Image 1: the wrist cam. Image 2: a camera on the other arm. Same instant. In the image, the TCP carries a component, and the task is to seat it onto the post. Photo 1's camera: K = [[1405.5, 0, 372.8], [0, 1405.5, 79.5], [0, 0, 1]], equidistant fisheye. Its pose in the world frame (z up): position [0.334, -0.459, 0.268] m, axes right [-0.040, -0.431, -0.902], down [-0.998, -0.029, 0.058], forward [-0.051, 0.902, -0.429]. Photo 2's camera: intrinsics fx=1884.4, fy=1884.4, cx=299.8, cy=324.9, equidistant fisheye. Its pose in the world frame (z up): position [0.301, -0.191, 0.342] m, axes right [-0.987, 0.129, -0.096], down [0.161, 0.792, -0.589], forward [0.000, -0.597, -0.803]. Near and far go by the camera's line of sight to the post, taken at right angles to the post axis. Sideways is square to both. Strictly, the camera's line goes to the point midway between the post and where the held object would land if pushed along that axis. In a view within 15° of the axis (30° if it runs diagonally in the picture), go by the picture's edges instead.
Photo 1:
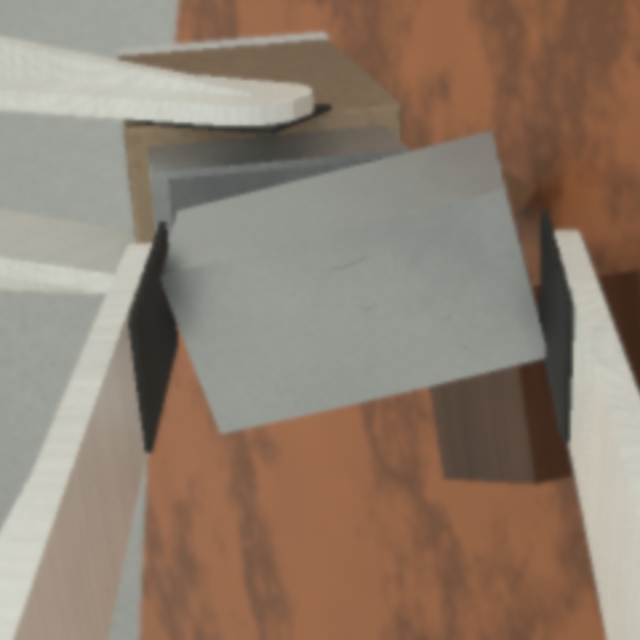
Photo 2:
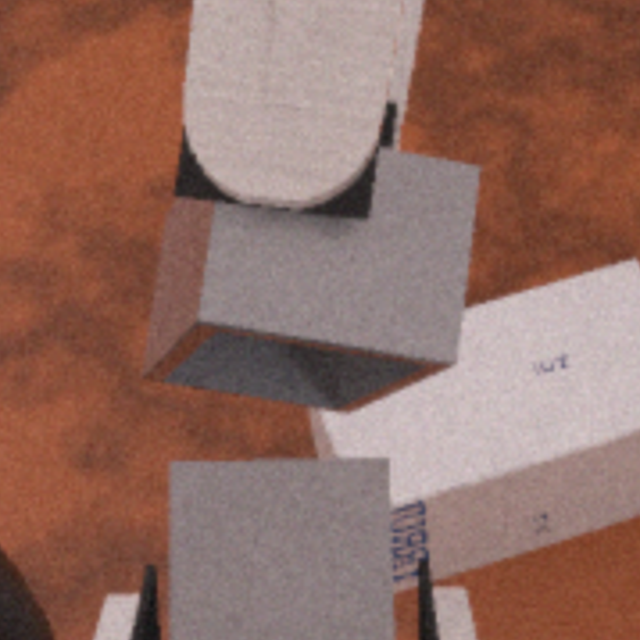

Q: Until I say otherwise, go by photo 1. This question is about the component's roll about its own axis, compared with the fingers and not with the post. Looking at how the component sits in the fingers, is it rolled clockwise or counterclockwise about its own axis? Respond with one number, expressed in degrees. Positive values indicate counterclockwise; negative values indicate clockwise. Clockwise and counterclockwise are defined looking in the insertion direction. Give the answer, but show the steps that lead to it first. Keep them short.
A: Across its leading end, its midline runs from [206, 286] to [512, 209]
Square in the fingers, that would run from [198, 253] to [517, 243]
So it's rolled about 14° counterclockwise
Answer: +14
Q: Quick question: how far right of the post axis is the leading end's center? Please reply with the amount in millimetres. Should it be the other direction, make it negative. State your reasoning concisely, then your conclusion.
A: Leading end at [357, 249], post at [285, 222]
Gap along the axis ≈ 16.7 mm
Pushed straight on, it lands at [335, 214]
Its miss has a component of 46.8 px right
Scale that way ≈ 7.14 px/mm
Offset = 46.8 / 7.14 = 6.6 mm
Answer: +6.6
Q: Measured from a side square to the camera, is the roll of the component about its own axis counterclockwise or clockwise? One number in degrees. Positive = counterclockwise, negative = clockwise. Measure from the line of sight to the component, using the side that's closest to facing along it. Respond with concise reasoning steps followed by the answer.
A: Across its leading end, its midline runs from [206, 286] to [512, 209]
Square to the camera, that would run from [198, 245] to [516, 251]
So it's rolled about 17° counterclockwise
Answer: +17
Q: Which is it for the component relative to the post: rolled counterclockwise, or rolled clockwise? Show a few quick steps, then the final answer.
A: Across its leading end, its midline runs from [206, 286] to [512, 209]
Matched to the post, that would run from [198, 253] to [517, 243]
So it's rolled about 14° counterclockwise
Answer: Counterclockwise
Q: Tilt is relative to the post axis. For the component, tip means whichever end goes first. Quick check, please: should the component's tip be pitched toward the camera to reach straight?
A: No
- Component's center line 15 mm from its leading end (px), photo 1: [356, 305]
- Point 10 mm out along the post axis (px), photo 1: [296, 242]
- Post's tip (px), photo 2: [286, 521]
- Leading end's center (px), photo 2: [283, 374]
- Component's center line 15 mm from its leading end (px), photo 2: [303, 224]
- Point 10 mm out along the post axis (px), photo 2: [285, 416]
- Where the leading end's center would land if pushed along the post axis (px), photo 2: [285, 542]
